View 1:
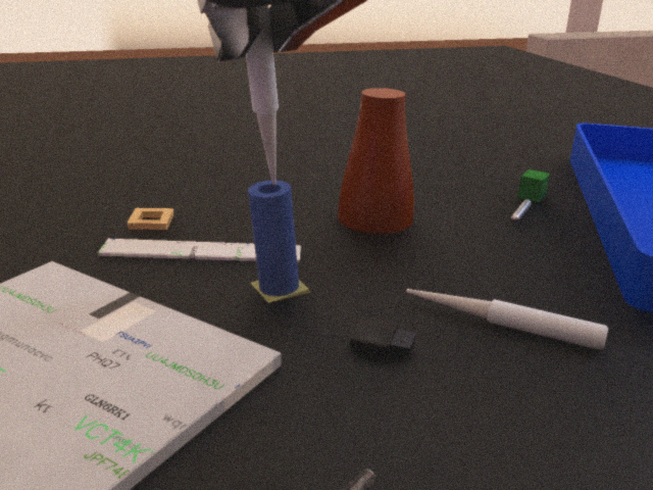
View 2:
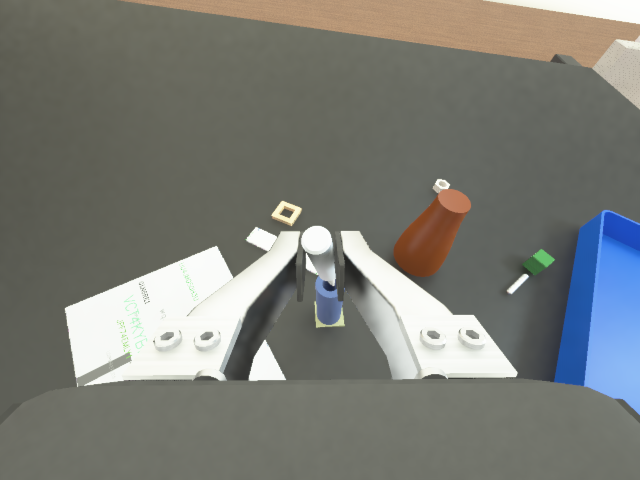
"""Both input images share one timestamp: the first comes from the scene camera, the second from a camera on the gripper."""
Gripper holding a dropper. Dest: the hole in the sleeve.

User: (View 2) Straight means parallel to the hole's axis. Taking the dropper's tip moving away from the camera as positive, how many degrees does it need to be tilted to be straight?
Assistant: -17°

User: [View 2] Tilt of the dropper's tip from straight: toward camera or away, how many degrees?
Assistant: Away, 17°

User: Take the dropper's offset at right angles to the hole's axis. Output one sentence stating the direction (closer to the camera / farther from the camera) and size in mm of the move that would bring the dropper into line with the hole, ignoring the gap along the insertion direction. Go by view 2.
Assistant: Move it 2.0 mm farther from the camera.

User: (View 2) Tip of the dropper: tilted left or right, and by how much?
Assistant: Right by 5°

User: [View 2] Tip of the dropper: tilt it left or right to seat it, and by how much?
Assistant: Left by 5°

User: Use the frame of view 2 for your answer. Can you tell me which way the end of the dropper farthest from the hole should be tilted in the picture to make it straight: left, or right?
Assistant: Right

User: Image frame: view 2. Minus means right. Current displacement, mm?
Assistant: -2.0 mm

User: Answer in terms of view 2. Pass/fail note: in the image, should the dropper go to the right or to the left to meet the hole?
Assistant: To the left
